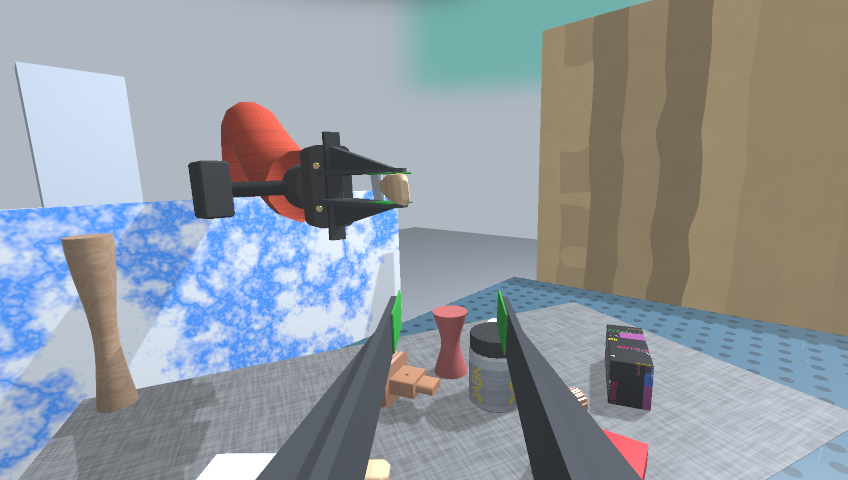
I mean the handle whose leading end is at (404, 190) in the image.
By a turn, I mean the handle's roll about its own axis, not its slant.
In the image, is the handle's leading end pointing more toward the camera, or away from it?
Toward
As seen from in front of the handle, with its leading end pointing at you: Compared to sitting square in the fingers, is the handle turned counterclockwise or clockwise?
Counterclockwise
